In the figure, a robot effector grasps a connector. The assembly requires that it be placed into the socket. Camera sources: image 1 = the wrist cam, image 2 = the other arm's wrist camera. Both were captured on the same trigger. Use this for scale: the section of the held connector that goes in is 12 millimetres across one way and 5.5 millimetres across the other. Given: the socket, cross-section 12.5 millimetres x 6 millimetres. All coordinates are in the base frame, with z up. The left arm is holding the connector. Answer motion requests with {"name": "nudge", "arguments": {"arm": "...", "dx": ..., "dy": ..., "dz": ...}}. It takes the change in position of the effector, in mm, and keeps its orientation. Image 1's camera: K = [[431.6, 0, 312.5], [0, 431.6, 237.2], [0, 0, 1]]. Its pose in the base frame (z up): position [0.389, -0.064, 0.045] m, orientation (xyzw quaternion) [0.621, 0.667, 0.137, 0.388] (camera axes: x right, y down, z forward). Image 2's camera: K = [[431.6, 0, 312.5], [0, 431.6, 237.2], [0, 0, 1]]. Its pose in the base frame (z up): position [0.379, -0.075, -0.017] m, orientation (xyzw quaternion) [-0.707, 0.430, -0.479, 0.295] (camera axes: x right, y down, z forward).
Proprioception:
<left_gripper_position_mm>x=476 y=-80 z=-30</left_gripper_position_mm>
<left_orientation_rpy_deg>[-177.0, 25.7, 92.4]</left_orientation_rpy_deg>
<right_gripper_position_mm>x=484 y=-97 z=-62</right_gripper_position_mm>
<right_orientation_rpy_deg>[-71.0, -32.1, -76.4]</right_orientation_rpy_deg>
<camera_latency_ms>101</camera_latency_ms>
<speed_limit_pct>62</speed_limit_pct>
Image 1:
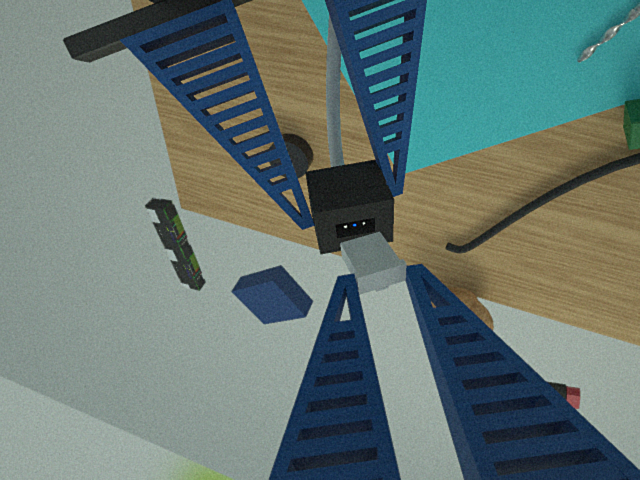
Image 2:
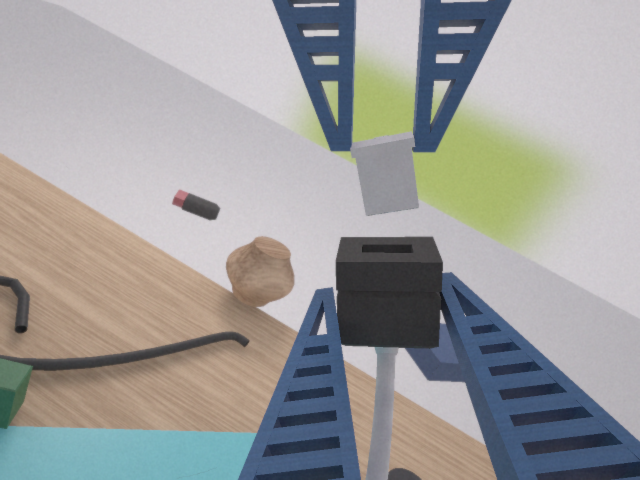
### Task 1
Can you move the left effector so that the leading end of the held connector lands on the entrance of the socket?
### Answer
{"name": "nudge", "arguments": {"arm": "left", "dx": 4, "dy": -5, "dz": -11}}
